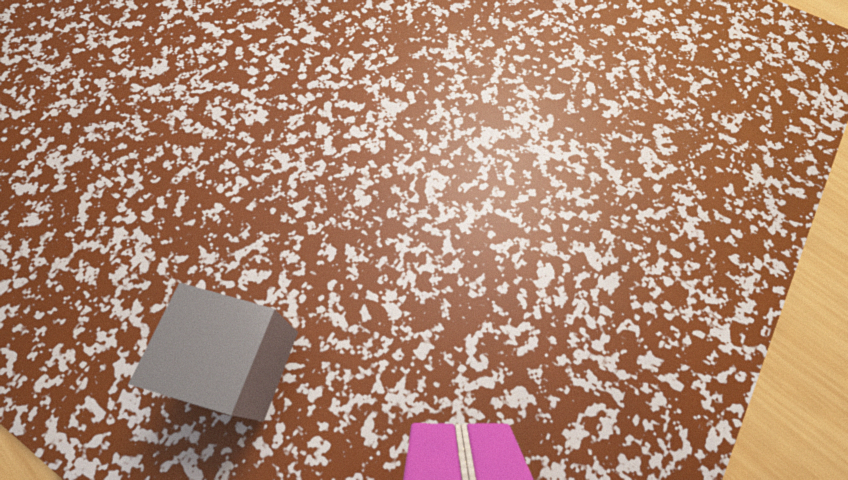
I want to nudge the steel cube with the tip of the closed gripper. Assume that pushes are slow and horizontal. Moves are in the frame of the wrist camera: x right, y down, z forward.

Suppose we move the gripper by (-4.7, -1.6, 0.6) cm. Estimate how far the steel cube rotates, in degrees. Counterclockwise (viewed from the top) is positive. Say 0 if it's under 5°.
0

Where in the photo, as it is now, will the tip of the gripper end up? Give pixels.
(245, 361)

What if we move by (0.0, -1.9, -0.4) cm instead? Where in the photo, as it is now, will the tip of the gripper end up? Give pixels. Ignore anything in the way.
(461, 360)

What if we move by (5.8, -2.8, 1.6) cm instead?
(693, 301)

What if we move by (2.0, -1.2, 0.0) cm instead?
(558, 390)

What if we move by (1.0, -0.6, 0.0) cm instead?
(509, 417)

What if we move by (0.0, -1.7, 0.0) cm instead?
(459, 364)
